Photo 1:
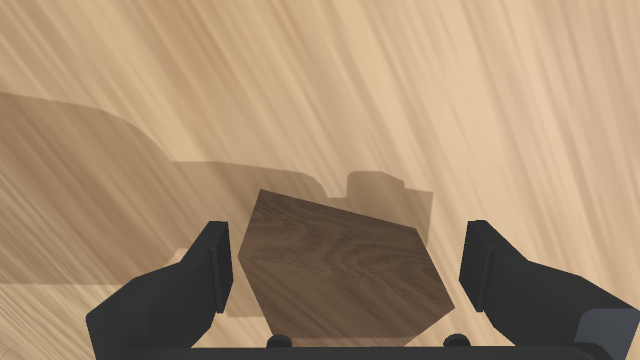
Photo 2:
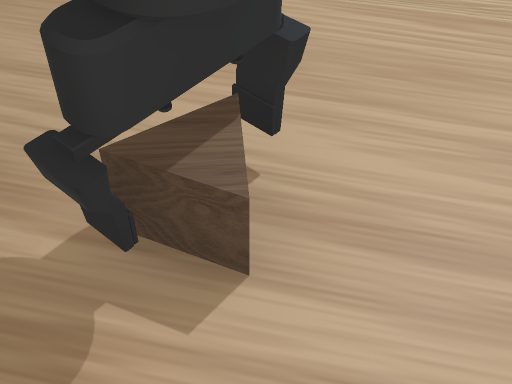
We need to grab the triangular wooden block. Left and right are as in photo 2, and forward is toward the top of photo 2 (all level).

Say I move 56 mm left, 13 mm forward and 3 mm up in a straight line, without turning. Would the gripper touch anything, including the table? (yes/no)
no
